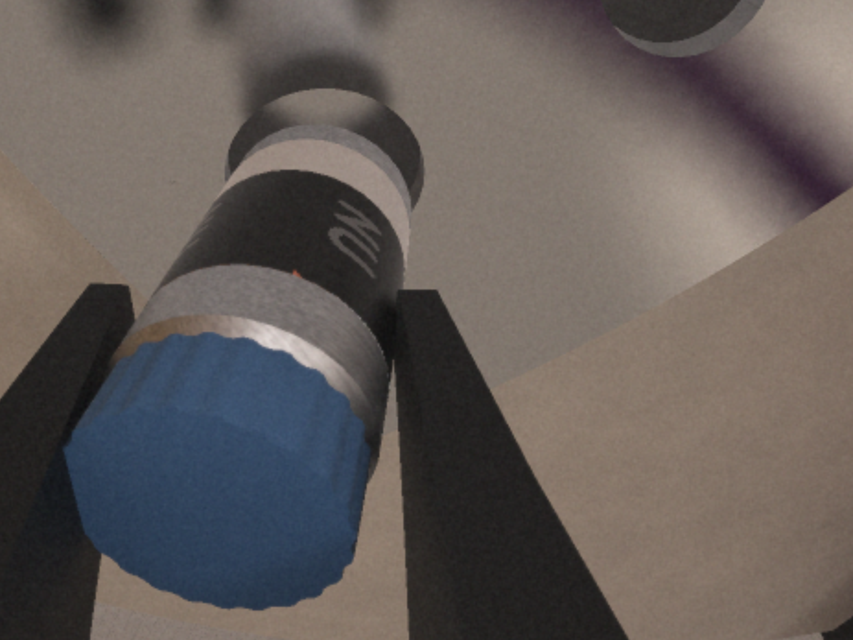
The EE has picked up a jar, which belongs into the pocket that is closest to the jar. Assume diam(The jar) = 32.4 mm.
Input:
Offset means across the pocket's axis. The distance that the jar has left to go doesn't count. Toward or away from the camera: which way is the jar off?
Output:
Toward the camera

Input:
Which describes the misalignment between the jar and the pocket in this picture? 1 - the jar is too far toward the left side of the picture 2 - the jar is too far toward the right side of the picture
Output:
1

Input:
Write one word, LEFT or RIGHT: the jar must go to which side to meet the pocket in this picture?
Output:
RIGHT

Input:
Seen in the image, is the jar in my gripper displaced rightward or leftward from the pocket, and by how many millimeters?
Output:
Leftward, 0.7 mm

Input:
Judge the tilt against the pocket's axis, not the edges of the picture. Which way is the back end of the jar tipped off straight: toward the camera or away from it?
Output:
The back end is tipped toward the camera.

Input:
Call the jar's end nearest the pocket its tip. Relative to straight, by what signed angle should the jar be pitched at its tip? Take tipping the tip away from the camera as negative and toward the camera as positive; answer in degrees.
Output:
+10°

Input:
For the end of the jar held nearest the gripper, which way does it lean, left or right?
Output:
left

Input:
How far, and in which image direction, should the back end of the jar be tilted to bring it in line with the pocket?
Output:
9° to the right

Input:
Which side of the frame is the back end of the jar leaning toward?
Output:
Left
